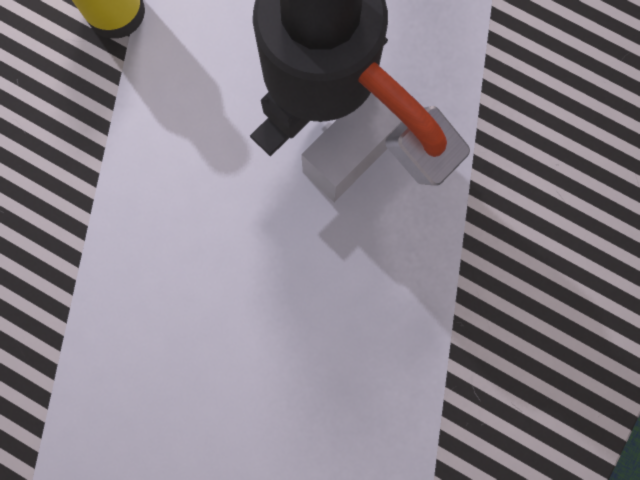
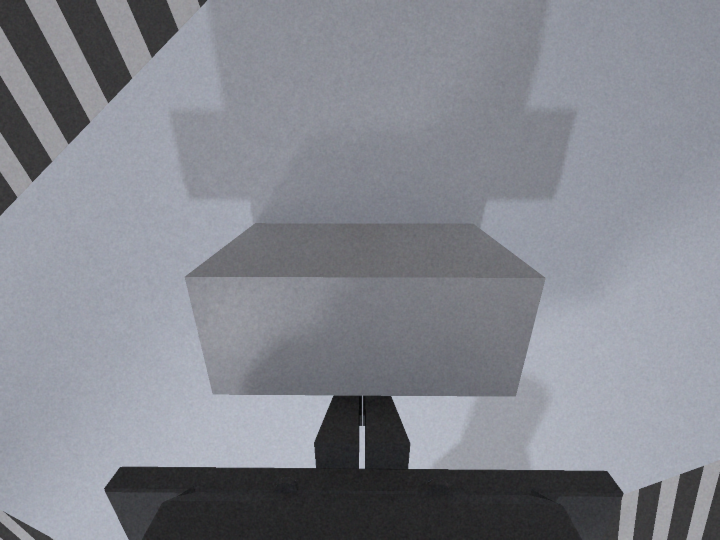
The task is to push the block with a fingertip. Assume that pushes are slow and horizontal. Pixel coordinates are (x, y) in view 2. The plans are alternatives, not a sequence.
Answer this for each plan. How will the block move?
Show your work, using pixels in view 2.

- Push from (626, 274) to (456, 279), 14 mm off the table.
Center of mass: (363, 295)
The line of the push goes through the center of mass.
That leaves almost no lever to turn it.
Answer: It slides along with almost no turn.

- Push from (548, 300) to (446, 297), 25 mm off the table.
Center of mass: (363, 295)
The line of the push goes through the center of mass.
That leaves almost no lever to turn it.
Answer: It slides along with almost no turn.

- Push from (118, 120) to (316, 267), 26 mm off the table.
Center of mass: (363, 295)
Looking along the push, its line passes 1 mm right of the center of mass.
The fingertip meets that side 50° from head-on, so it slides along it, and the force ends up right of the center of mass.
That turns it counterclockwise.
Answer: It slides, and turns counterclockwise by about 20° (seen from above).
